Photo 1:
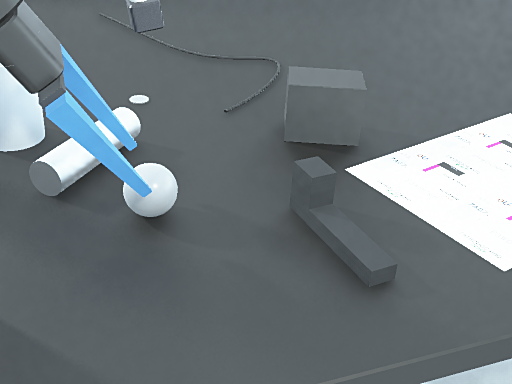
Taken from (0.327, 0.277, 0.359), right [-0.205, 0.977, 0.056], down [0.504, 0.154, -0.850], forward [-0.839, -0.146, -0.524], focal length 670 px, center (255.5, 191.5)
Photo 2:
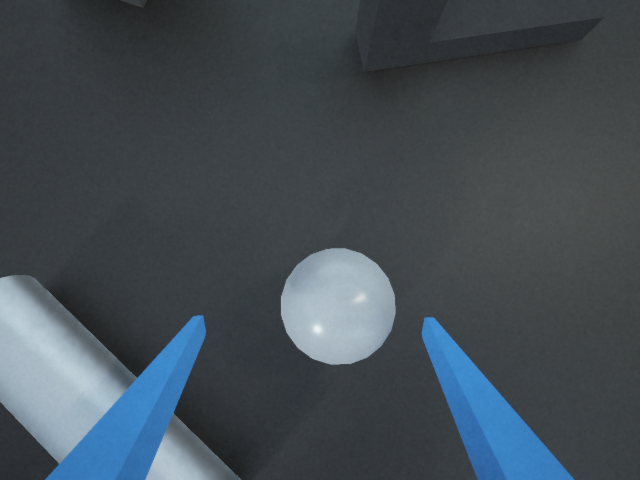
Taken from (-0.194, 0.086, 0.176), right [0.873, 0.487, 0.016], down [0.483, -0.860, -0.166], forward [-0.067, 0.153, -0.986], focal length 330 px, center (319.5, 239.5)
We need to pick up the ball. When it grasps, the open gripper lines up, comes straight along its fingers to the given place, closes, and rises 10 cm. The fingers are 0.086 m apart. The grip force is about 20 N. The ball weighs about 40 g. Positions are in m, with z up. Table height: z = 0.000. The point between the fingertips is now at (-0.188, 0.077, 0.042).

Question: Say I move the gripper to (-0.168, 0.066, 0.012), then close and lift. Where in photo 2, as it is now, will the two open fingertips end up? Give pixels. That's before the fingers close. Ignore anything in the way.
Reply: (249, 359) and (430, 360)

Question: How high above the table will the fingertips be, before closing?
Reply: 0.012 m

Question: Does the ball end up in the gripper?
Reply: No.
